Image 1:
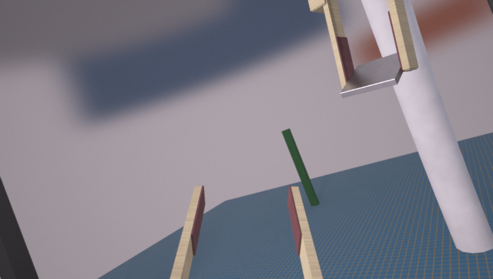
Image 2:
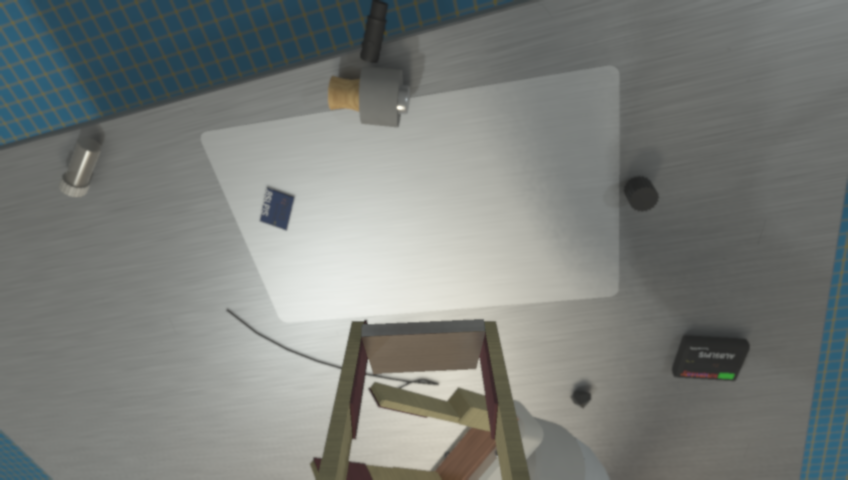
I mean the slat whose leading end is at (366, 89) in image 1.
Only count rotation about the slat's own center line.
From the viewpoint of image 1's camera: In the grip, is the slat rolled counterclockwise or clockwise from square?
clockwise
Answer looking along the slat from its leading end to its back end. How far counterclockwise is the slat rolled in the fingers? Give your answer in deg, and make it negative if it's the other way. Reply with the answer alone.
-2
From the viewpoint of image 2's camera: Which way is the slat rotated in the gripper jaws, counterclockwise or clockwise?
counterclockwise
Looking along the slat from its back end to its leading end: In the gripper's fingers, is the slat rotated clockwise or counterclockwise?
counterclockwise
